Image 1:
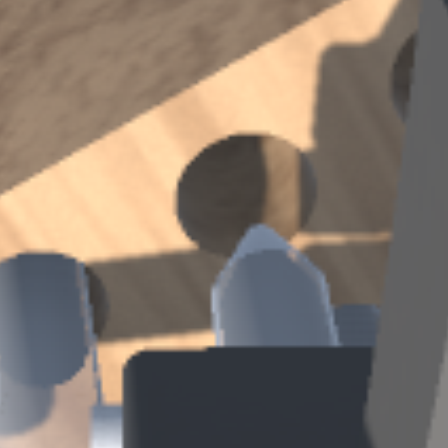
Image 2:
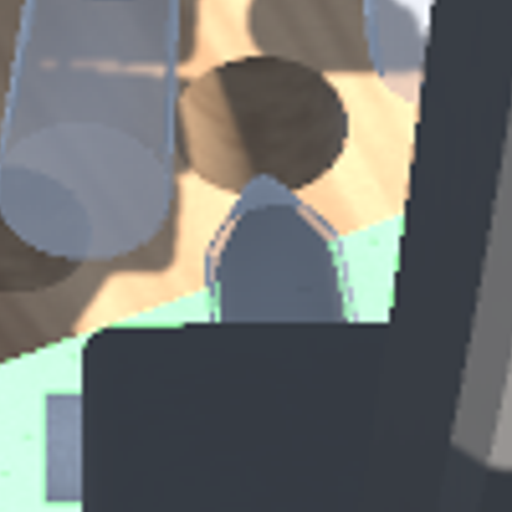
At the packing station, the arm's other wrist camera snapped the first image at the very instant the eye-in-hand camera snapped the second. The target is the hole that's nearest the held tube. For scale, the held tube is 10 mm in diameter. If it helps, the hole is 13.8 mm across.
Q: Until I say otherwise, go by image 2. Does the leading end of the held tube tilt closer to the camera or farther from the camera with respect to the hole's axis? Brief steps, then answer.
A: If it were straight, the held tube would be seen about 39° from end-on
It's seen about 36° from end-on
Its rear end leans 39 - 36 = 3° closer to the camera, so its leading end points farther from the camera
Final answer: Farther
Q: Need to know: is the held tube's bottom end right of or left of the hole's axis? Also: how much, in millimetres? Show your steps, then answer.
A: Leading end at [262, 188], hole at [260, 128]
Gap along the axis ≈ 7.3 mm
Pushed straight in, it lands at [261, 129]
Its miss has a component of 0.5 px right
Scale that way ≈ 12.82 px/mm
Offset = 0.5 / 12.82 = 0.0 mm
Final answer: 0.0 mm
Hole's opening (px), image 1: [246, 196]
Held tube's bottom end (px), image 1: [259, 236]
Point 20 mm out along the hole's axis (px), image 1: [287, 316]
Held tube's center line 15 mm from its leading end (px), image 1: [276, 341]
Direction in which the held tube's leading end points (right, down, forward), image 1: [0.00, -0.54, 0.84]
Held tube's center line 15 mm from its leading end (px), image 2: [283, 316]
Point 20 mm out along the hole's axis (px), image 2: [263, 303]
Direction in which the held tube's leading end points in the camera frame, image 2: [0.00, -0.54, 0.84]
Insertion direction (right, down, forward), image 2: [0.08, -0.59, 0.80]
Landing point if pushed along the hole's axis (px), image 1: [246, 196]
